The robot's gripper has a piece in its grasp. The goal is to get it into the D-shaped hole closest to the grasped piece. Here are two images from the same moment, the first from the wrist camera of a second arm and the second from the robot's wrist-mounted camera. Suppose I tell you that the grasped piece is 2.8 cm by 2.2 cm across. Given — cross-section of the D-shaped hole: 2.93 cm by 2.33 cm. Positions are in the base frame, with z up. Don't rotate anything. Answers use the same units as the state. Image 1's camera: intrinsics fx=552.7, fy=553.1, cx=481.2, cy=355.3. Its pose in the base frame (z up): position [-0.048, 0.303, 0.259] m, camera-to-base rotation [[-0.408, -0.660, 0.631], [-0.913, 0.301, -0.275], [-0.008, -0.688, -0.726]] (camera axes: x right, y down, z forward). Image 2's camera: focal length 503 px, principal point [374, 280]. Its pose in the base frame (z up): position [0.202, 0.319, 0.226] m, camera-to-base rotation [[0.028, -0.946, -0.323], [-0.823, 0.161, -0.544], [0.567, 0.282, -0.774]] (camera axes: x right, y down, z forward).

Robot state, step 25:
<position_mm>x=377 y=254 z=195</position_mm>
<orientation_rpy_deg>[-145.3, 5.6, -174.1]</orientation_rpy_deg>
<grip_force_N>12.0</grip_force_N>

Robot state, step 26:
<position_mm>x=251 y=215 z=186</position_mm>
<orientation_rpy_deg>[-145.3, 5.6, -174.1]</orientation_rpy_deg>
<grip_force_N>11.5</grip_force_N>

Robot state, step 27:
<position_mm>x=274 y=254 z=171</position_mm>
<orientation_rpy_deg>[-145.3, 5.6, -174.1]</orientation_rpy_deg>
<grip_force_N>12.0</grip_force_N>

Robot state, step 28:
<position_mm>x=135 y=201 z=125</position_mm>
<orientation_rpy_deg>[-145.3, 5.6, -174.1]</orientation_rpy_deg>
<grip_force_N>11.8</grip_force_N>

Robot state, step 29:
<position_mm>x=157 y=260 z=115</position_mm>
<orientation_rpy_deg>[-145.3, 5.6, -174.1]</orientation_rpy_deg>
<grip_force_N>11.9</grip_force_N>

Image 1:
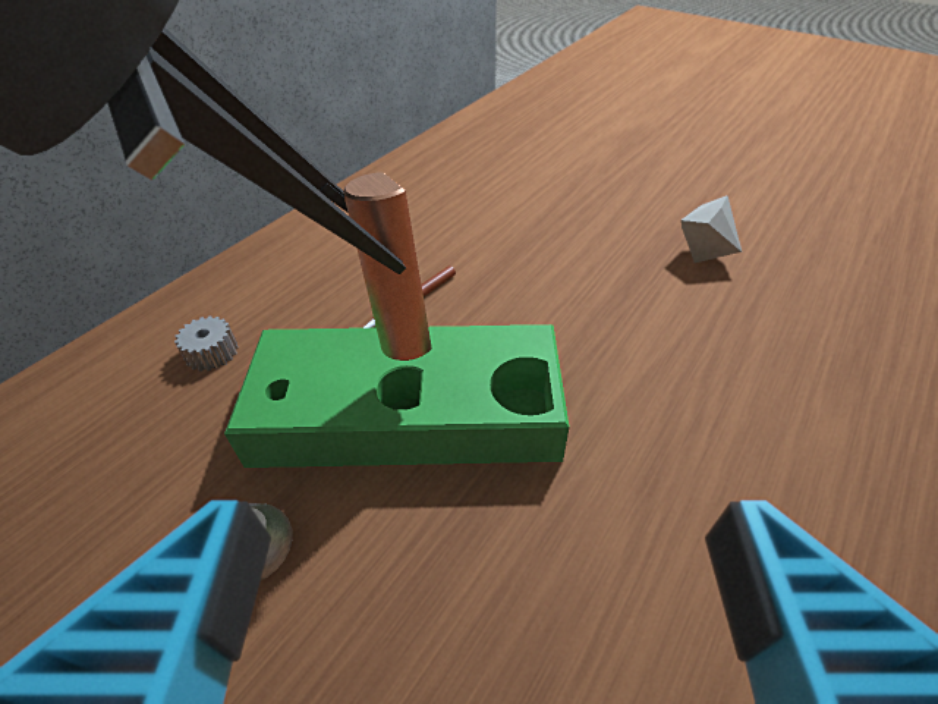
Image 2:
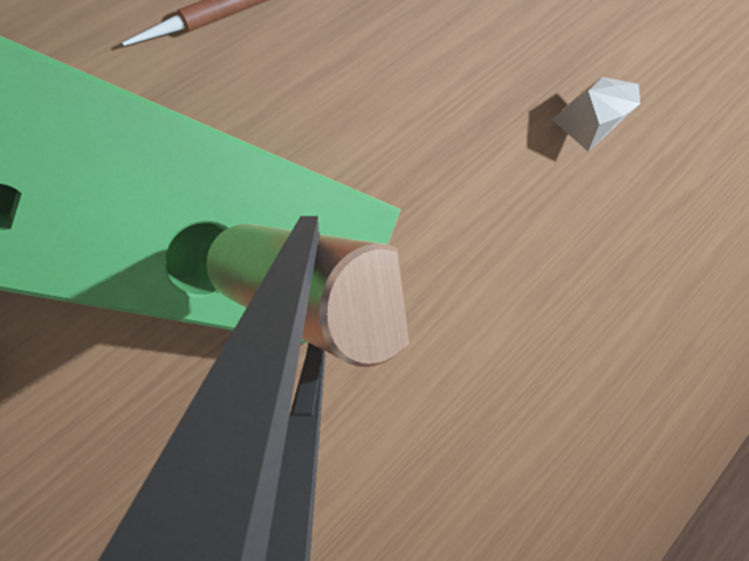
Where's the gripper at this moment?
x=157 y=260 z=115
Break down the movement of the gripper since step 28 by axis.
x=22 y=59 z=-10
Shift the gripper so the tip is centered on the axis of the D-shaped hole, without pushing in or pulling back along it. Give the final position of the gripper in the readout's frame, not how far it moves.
x=152 y=267 z=115
